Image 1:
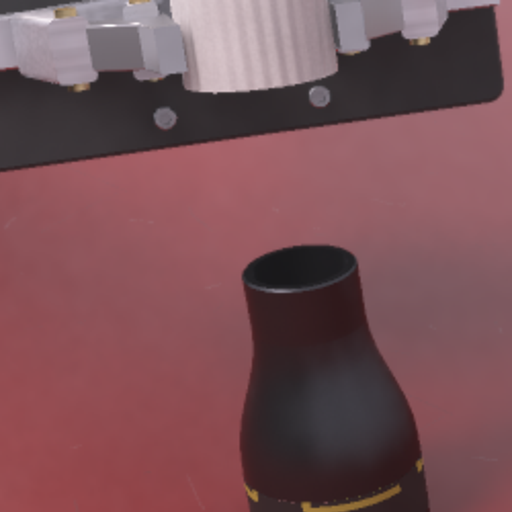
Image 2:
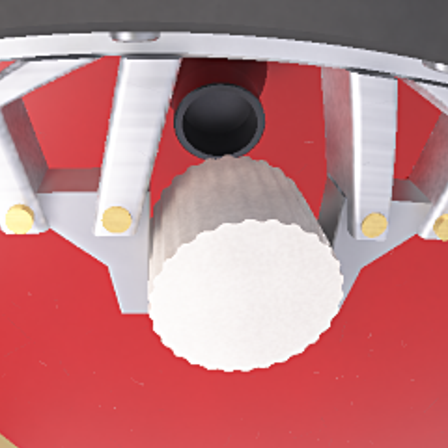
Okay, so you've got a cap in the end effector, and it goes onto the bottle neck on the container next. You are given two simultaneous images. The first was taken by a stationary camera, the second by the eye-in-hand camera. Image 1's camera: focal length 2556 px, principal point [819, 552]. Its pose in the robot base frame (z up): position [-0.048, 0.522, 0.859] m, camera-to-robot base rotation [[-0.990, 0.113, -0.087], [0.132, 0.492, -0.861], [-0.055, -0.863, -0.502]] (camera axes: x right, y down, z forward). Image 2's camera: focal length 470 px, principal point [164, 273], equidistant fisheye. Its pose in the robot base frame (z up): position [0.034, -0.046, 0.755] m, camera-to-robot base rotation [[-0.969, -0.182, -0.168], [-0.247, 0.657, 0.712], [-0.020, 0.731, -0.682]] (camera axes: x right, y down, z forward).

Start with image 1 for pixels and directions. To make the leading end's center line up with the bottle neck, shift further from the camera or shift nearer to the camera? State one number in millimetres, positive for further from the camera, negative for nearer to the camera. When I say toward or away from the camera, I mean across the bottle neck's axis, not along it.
0.1
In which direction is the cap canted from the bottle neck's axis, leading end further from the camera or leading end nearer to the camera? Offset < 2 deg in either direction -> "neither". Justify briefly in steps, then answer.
If it were straight, the cap would be seen about 72° from end-on
It's seen about 82° from end-on
Its tail end leans 82 - 72 = 10° further from the camera, so its leading end points nearer to the camera
Answer: Nearer
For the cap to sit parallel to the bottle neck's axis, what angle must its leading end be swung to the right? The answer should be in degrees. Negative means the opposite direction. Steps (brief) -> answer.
Leading end at [261, 78]
10 mm back along its center line: [253, 29]
If it were straight, that would be at [253, 31]
The difference has a component of 0.6 px to the right
At about 5.01 px/mm, that's 0.6 / 5.01 = 0.1 mm
Its tail end leans asin(0.1 / 10) = 1° that way, so its leading end points to the left
Answer: 1
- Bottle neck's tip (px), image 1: [299, 266]
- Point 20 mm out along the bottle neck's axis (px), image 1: [284, 178]
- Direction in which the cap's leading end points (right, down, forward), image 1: [0.08, 0.94, 0.34]
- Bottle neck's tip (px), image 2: [220, 124]
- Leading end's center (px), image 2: [229, 229]
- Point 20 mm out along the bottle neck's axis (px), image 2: [226, 166]
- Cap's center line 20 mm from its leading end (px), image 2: [246, 294]
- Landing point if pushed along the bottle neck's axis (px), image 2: [215, 124]
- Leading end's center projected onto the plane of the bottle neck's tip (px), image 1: [294, 267]
